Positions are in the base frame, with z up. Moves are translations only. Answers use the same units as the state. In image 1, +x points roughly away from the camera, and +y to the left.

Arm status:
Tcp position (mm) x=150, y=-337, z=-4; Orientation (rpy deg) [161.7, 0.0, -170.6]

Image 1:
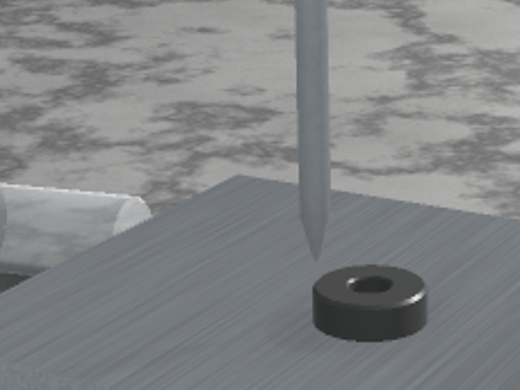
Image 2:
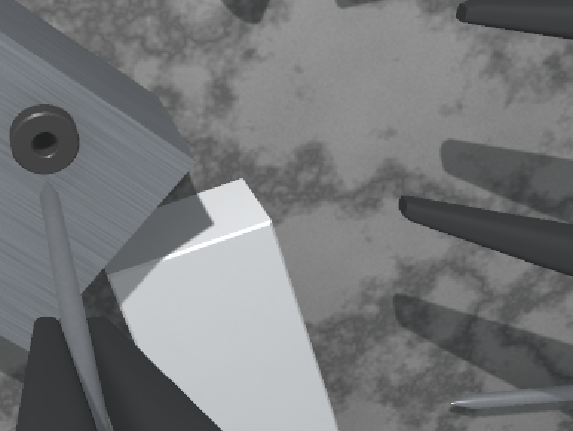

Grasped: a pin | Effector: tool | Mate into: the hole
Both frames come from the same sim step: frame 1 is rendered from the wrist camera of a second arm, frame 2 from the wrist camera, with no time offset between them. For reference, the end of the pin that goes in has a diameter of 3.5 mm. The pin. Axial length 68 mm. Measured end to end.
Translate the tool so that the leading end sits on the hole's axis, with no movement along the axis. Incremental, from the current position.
x=1, y=-6, z=0
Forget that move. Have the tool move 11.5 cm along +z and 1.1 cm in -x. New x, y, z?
x=139, y=-337, z=111
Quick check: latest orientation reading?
[161.7, 0.0, -170.6]
